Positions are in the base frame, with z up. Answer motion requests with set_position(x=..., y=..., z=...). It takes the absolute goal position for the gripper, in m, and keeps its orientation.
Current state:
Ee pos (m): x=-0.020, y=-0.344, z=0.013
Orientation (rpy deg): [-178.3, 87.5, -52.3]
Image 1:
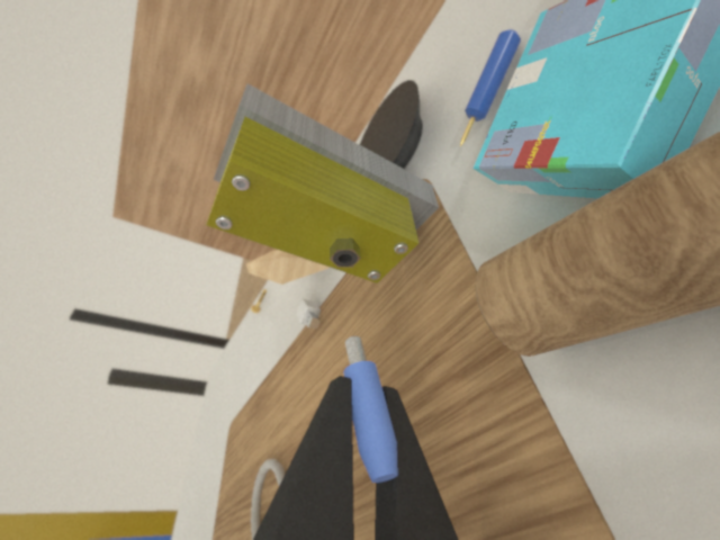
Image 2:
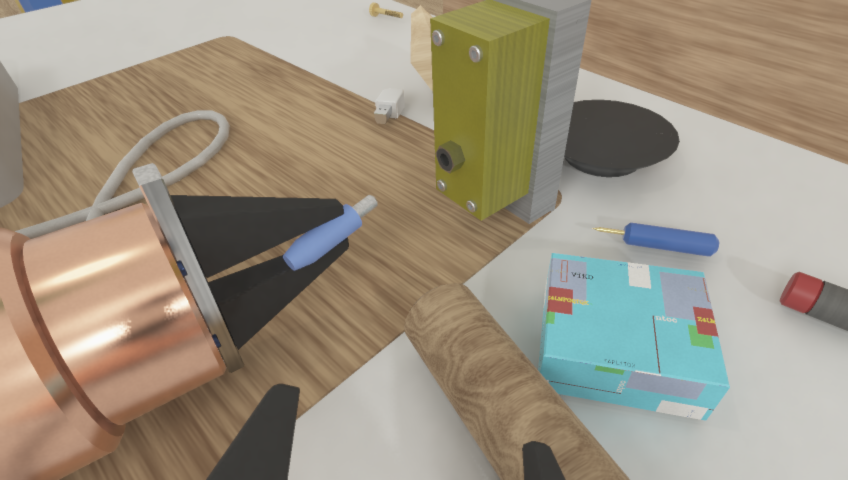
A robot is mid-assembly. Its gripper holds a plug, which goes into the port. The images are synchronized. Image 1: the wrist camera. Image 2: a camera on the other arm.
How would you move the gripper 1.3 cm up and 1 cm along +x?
set_position(x=-0.010, y=-0.344, z=0.026)

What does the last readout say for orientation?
[-178.3, 87.5, -52.3]
